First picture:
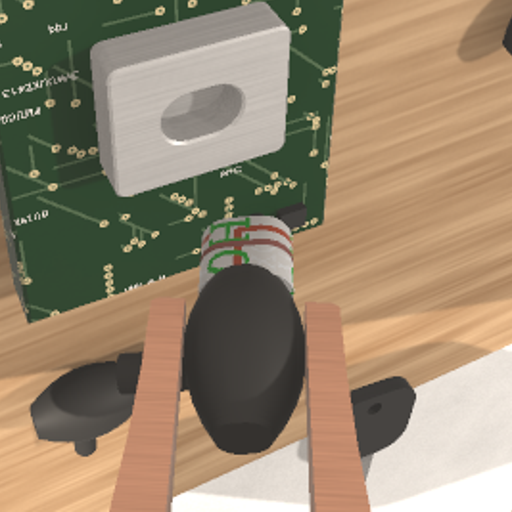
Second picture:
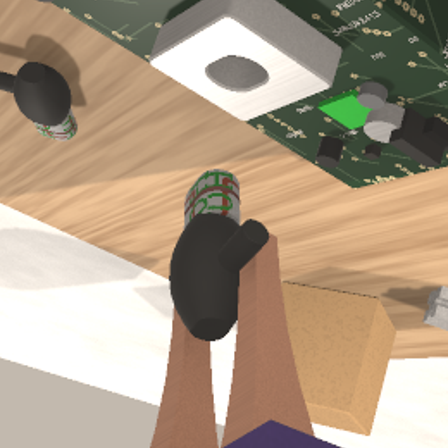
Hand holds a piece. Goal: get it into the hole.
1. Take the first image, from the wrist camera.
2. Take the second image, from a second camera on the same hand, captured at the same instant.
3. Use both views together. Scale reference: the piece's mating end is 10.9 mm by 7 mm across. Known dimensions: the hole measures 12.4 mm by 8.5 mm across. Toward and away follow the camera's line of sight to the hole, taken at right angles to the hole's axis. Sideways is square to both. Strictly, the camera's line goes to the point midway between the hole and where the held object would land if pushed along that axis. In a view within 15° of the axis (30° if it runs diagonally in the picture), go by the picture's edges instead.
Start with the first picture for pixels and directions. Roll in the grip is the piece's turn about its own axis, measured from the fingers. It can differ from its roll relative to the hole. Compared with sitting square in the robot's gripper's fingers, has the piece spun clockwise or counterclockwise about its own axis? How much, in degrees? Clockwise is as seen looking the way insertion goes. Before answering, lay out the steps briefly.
Across its tip, its midline runs from (205, 239) to (289, 232)
Square in the fingers, that would run from (204, 235) to (289, 237)
So it's rolled about 9° counterclockwise
Final answer: 9 degrees counterclockwise
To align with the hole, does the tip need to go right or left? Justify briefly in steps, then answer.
Tip at (247, 236), hole at (203, 114)
Gap along the axis ≈ 23.3 mm
Pushed straight in, it lands at (173, 122)
Its miss has a component of 28.8 px left
Scale that way ≈ 7.22 px/mm
Offset = 28.8 / 7.22 = 4.0 mm
Final answer: Right
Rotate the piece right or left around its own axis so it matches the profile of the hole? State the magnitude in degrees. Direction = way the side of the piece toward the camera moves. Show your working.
Across its tip, its midline runs from (205, 239) to (289, 232)
Matched to the hole, that would run from (204, 235) to (289, 237)
So it's rolled about 9° left
Final answer: 9 degrees right
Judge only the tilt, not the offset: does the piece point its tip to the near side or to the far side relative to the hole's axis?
Far side
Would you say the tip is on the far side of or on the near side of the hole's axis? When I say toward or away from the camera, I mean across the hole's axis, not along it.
Near side
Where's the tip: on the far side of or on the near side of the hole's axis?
Near side
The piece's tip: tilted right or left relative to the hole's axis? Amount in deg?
24 degrees right
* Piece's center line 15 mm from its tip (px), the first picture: (245, 337)
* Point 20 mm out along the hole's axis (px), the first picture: (267, 208)
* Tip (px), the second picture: (211, 190)
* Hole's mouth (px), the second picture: (236, 74)
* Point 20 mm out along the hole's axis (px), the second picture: (202, 177)
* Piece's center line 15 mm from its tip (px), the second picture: (211, 263)
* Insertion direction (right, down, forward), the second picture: [0.29, -0.92, 0.26]
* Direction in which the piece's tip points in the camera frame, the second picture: [0.00, -0.80, 0.60]
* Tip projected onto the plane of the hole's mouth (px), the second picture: (252, 67)
